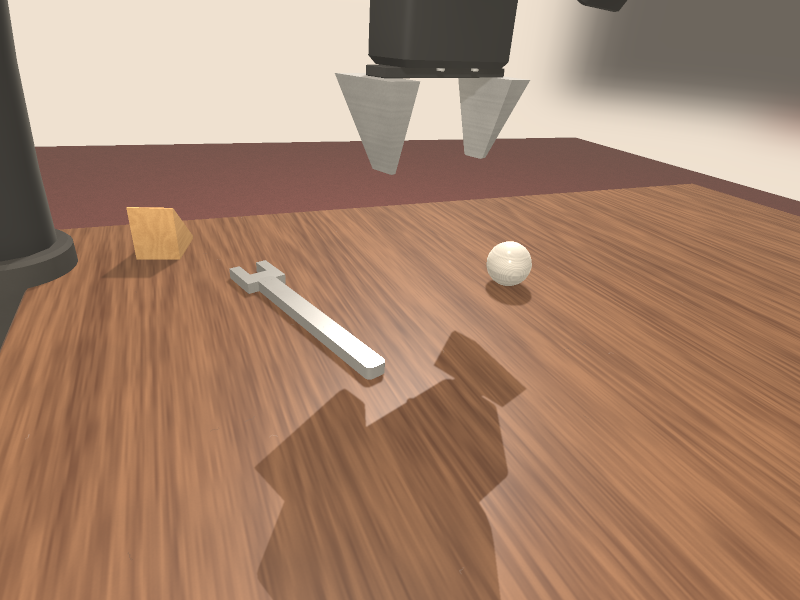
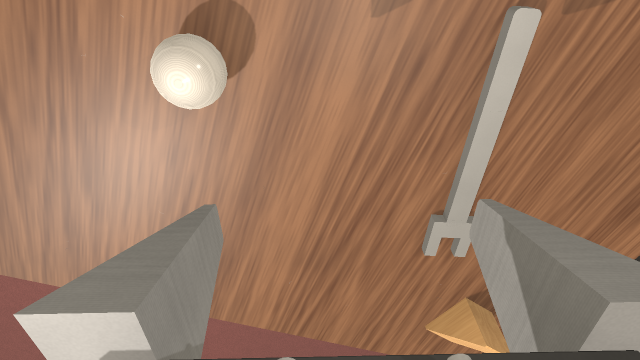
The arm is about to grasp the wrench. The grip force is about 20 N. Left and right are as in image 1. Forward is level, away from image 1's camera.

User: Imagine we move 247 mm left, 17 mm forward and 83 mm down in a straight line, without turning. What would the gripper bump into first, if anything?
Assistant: The wedge
